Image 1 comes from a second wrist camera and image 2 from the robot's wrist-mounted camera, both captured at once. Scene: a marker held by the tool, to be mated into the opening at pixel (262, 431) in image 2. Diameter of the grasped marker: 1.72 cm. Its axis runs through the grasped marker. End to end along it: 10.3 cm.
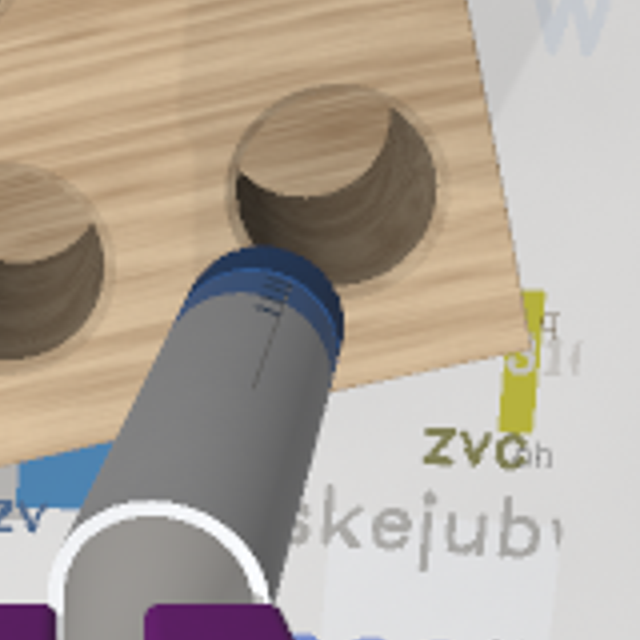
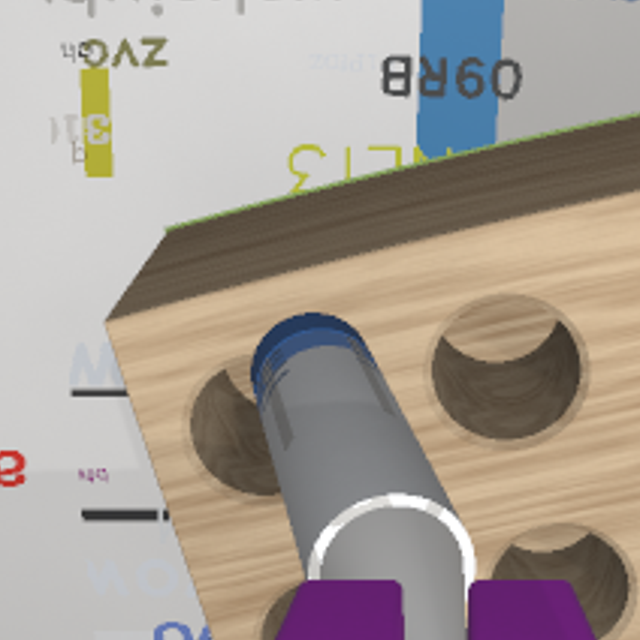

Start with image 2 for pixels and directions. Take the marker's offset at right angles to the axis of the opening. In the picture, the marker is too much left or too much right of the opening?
Too much right

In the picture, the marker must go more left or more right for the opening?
More left

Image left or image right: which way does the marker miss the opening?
Image right

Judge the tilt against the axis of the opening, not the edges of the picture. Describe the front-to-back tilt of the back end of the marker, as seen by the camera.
Leaning toward the camera

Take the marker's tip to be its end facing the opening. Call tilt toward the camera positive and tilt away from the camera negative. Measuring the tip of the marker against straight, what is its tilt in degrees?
-3°

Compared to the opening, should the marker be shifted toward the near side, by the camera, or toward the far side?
Toward the far side, 14.0 mm.

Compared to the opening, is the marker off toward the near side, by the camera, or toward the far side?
Toward the near side, 14.0 mm.

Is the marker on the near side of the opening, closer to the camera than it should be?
Yes

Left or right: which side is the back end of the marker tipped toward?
Right
